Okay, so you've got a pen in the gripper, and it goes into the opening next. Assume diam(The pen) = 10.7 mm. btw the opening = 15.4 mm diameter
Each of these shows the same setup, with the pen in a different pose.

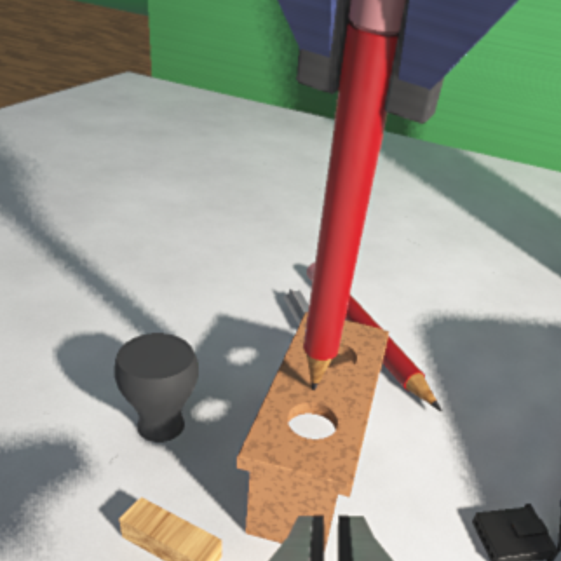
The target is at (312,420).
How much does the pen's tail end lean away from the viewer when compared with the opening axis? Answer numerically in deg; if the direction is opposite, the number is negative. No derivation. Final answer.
-7.8
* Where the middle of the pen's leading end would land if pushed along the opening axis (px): (313,389)
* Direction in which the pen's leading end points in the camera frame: [-0.13, 0.69, 0.71]

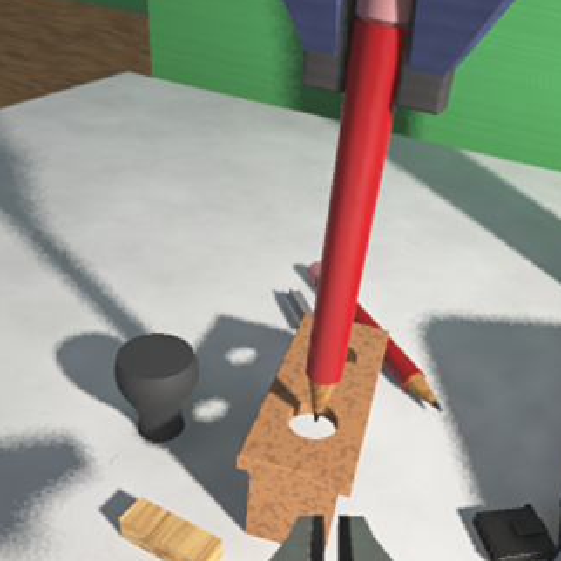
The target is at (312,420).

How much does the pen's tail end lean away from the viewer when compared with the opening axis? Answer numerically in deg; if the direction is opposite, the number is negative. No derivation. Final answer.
0.0
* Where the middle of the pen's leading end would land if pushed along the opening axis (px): (315,421)
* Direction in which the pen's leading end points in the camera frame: [-0.14, 0.78, 0.61]

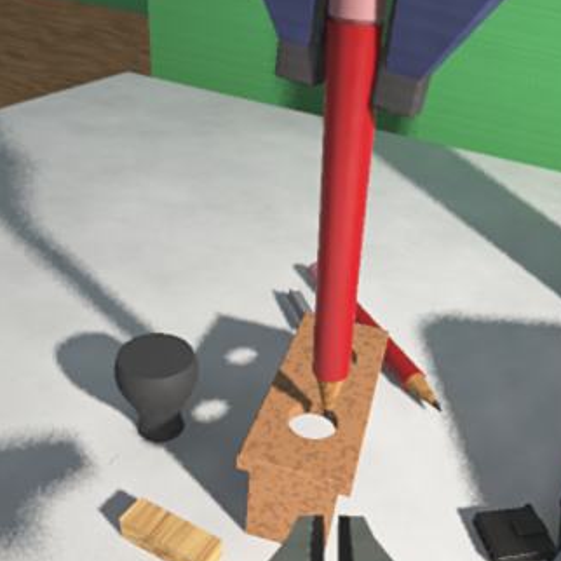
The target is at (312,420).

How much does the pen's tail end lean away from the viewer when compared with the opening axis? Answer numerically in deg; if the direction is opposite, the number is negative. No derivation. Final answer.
-1.9
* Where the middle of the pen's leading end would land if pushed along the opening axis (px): (327,418)
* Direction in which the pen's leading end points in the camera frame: [-0.06, 0.77, 0.63]

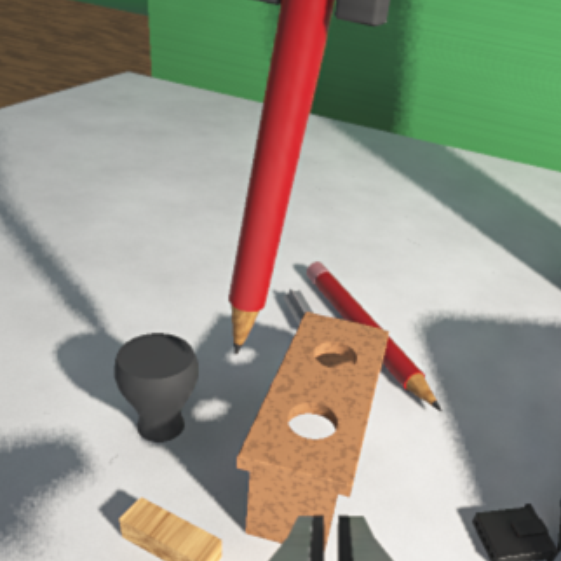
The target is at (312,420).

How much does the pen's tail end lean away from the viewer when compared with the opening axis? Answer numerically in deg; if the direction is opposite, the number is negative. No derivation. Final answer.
0.6
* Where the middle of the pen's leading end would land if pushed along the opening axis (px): (234,385)
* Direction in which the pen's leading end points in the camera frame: [-0.26, 0.77, 0.58]

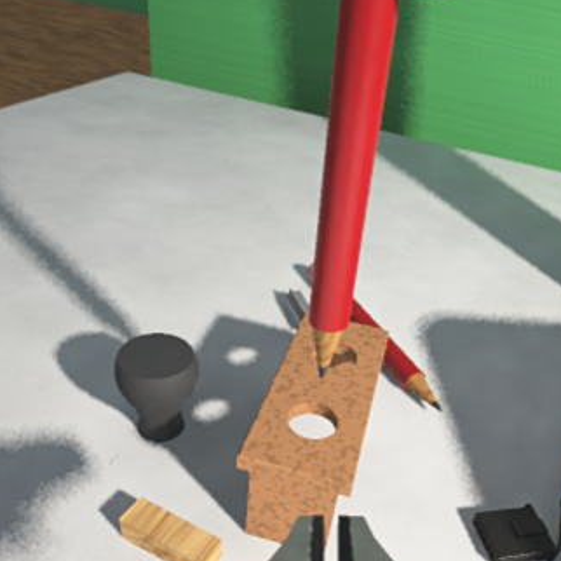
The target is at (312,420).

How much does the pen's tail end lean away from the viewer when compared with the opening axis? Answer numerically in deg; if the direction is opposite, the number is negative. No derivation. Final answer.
-0.4
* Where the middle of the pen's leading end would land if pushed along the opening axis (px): (313,426)
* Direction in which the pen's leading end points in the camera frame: [-0.11, 0.78, 0.61]

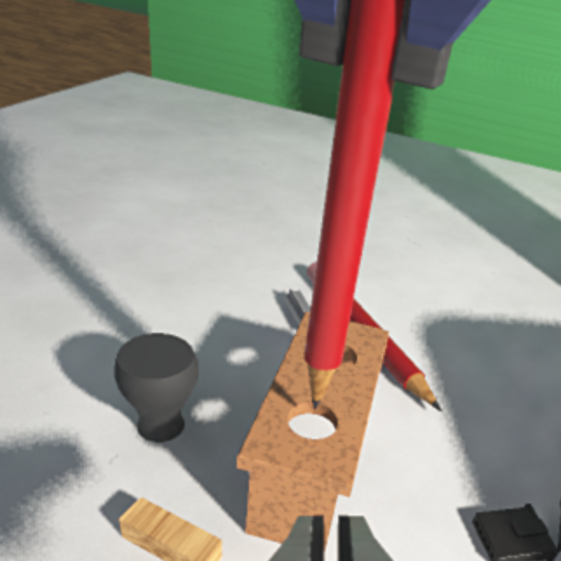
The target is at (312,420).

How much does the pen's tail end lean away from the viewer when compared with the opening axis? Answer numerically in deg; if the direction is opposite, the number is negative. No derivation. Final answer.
0.0
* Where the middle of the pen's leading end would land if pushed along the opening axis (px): (312,420)
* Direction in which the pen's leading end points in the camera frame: [-0.13, 0.78, 0.61]

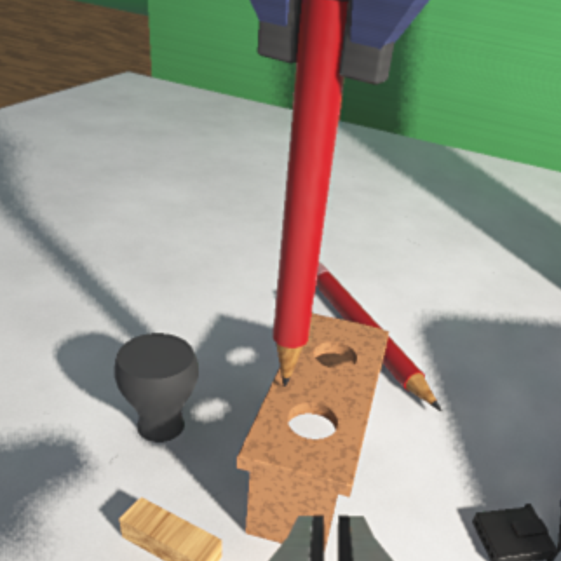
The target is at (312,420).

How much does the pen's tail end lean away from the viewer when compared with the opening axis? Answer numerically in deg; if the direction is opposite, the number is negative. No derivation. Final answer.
0.0
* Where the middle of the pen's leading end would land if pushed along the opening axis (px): (284,389)
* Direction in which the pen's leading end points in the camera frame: [-0.13, 0.78, 0.61]

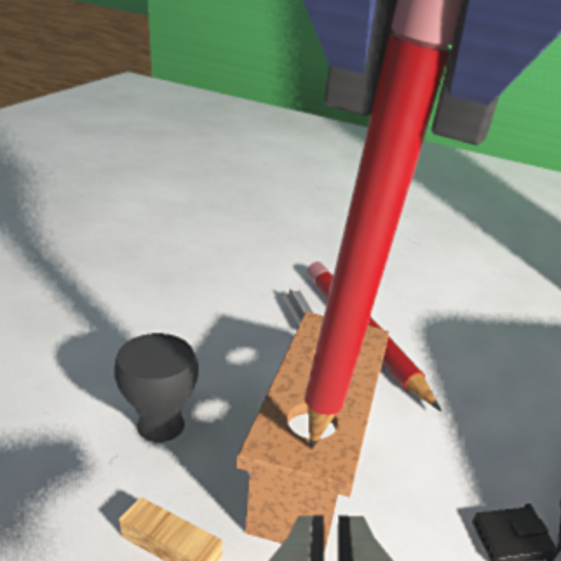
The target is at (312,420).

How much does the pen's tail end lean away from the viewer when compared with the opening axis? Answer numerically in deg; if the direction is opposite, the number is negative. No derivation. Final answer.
-1.4
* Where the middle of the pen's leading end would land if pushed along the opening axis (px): (311,448)
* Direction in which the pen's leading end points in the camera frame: [-0.20, 0.75, 0.63]
